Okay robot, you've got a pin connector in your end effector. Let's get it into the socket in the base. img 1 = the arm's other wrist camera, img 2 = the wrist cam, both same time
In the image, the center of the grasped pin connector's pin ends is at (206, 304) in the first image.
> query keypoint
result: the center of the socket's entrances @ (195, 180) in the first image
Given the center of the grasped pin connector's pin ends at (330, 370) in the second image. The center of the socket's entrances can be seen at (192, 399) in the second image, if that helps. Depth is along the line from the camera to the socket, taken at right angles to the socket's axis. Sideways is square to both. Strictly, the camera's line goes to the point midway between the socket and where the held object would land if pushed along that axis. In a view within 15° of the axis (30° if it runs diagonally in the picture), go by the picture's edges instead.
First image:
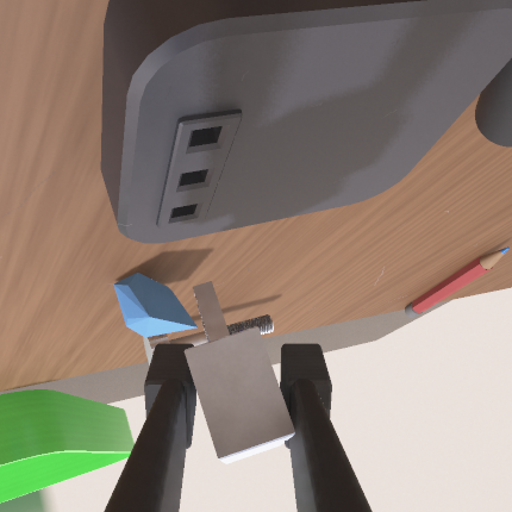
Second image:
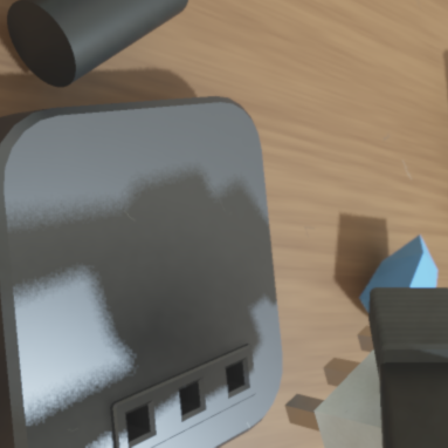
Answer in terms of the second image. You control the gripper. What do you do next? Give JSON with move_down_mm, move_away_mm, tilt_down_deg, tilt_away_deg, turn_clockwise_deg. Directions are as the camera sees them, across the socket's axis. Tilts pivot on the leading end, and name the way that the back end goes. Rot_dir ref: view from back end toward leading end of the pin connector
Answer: {"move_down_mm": 10.5, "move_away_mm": -18.6, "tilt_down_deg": 0, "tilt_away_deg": 0, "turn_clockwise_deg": 14}
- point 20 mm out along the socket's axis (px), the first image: (231, 283)
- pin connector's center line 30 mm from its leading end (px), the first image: (254, 450)
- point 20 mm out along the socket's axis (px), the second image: (272, 421)
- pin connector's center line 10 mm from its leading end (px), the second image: (373, 379)
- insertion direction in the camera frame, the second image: [-0.74, 0.09, 0.67]
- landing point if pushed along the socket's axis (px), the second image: (269, 358)
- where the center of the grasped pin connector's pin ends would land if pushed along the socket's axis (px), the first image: (182, 234)
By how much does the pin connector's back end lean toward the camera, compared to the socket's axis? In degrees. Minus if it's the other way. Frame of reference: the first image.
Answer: 0
